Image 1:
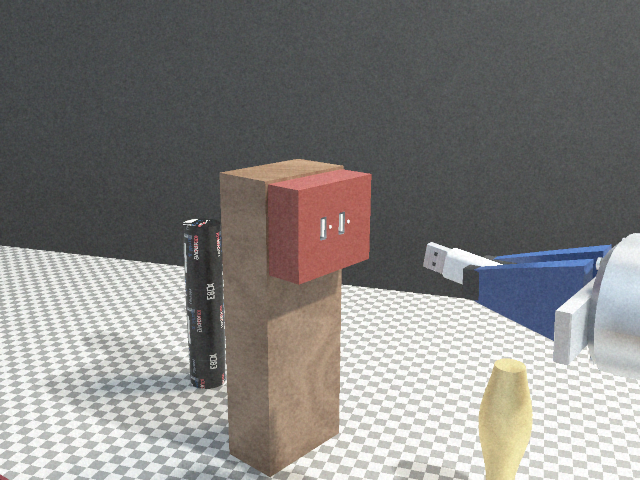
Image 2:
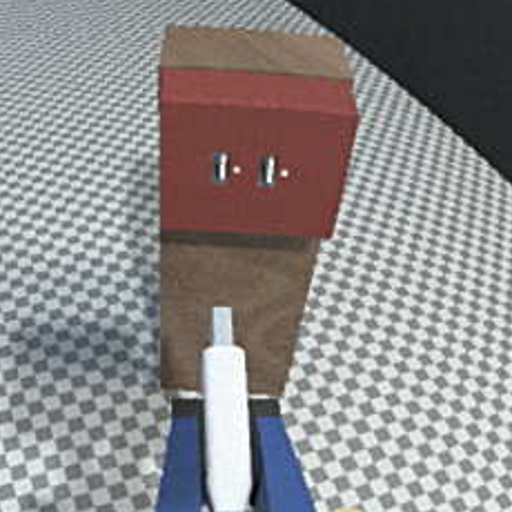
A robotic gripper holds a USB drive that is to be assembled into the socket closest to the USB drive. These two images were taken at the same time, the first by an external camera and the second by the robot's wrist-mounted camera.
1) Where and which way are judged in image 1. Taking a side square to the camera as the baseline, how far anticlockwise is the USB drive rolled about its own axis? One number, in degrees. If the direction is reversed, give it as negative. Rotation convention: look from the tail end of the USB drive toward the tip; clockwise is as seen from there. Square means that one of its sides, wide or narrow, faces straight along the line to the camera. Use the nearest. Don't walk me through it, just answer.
+23
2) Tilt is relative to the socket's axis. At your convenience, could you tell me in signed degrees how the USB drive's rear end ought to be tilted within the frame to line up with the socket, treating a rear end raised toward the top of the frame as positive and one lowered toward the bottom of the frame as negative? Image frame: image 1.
+6°
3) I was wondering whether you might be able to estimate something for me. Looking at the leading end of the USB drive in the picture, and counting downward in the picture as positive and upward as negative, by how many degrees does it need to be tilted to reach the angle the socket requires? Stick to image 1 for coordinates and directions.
+6°
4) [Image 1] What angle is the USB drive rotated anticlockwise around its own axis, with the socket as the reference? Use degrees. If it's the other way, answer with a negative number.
0
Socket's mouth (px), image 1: (323, 228)
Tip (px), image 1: (427, 254)
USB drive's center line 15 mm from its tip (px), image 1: (454, 264)
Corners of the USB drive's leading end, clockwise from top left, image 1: (426, 243), (431, 241), (427, 264), (422, 266)
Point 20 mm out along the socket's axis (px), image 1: (352, 235)
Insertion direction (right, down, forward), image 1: [-0.75, -0.19, 0.63]
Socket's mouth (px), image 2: (220, 168)
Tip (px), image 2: (220, 319)
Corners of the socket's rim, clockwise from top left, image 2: (213, 152), (229, 153), (226, 184), (211, 183)
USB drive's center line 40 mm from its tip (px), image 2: (226, 467)
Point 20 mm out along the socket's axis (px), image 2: (219, 205)
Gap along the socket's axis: 66.4 mm
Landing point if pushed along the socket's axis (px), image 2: (221, 170)
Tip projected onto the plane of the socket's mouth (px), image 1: (323, 229)
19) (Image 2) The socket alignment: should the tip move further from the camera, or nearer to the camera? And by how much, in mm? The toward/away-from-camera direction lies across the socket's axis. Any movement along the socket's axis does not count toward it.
Nearer, 0.7 mm
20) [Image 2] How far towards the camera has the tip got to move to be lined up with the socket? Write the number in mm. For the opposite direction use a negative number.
+0.7
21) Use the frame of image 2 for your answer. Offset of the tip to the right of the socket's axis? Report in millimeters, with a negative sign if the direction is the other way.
+0.4
